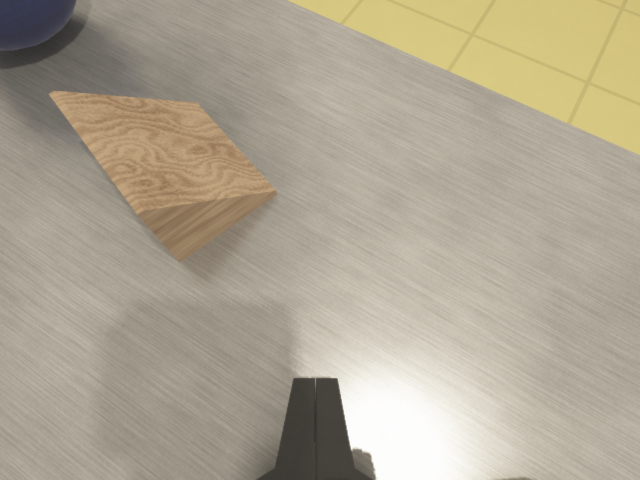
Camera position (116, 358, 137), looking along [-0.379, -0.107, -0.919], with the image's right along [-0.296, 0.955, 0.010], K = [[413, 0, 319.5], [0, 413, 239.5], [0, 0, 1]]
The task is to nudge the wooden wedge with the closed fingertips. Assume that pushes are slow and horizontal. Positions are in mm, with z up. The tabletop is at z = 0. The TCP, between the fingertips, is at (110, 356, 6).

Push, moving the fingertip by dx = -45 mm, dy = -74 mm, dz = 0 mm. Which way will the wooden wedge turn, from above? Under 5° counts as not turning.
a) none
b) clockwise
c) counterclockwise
b
